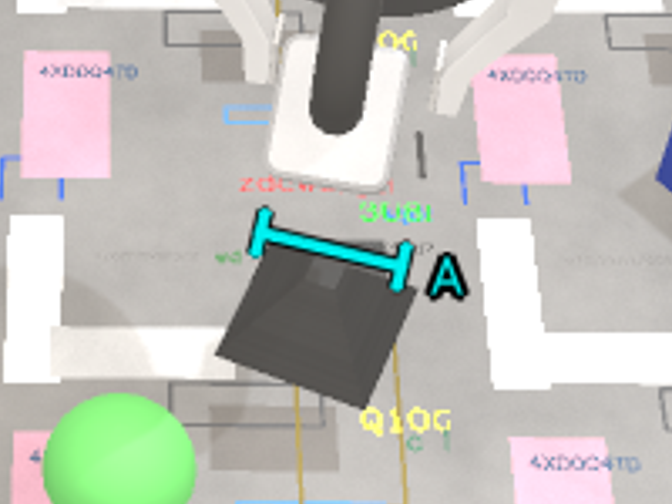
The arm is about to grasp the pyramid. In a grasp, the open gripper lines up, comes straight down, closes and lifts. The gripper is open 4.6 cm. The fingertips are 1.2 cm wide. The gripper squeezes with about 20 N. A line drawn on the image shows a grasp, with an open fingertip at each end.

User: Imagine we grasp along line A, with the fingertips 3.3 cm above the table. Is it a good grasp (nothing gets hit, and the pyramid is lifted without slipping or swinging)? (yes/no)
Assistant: no
